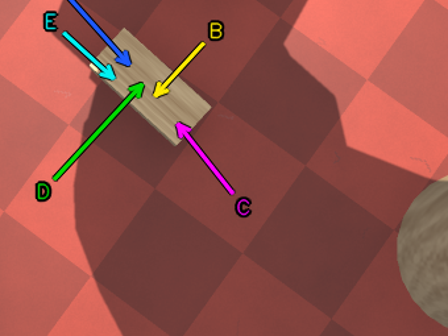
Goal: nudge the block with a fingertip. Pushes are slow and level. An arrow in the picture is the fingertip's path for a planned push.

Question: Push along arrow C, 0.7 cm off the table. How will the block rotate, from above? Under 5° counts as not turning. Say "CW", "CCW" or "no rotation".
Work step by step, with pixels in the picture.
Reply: The push goes from (232, 192) to (178, 124).
In the picture, it goes mostly up.
The center of mass is at (149, 88).
The push's line passes through the center of mass.
Pushing up, through the center of mass, slides it with almost no turn.
Answer: no rotation
